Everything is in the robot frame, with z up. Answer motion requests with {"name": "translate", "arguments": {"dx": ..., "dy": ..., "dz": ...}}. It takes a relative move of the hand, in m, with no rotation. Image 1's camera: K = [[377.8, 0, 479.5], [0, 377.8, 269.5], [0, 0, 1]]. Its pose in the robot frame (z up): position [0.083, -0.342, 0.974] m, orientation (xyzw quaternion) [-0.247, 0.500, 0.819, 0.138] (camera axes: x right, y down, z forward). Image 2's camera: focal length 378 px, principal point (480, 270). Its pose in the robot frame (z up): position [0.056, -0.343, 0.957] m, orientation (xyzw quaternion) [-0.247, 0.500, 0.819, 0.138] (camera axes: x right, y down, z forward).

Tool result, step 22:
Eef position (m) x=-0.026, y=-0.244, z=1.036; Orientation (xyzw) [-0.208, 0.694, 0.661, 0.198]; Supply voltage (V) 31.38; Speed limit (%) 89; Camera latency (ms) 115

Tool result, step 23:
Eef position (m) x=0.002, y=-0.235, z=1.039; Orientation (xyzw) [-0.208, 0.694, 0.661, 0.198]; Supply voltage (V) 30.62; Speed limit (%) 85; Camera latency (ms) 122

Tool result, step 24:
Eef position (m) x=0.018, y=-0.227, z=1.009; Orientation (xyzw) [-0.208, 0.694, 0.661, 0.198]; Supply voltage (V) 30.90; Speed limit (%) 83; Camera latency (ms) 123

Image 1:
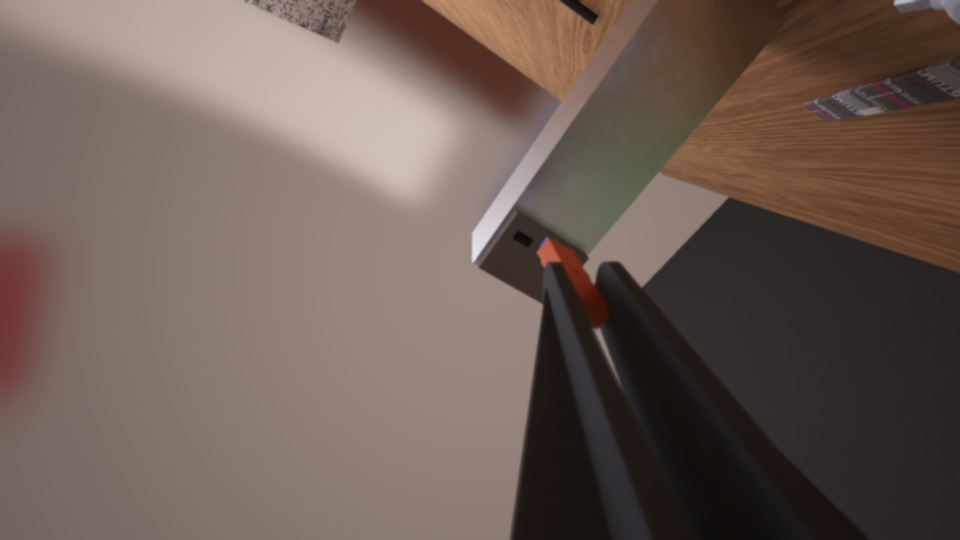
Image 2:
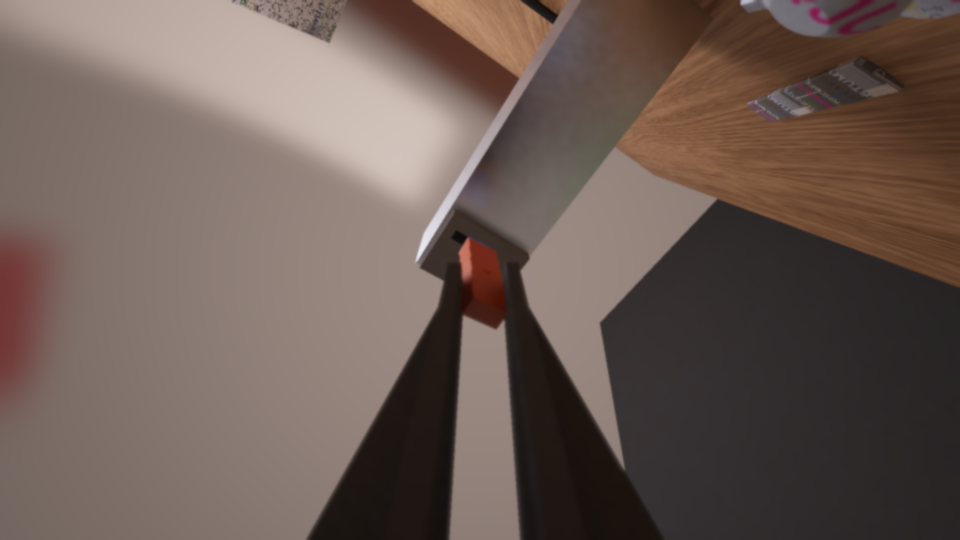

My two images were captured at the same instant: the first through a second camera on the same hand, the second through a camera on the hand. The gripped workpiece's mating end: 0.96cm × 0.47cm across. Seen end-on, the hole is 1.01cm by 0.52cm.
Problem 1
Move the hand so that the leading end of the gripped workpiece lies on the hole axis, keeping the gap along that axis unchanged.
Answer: {"name": "translate", "arguments": {"dx": 0.000, "dy": 0.000, "dz": 0.014}}

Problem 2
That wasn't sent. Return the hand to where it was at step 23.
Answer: {"name": "translate", "arguments": {"dx": -0.016, "dy": -0.008, "dz": 0.030}}
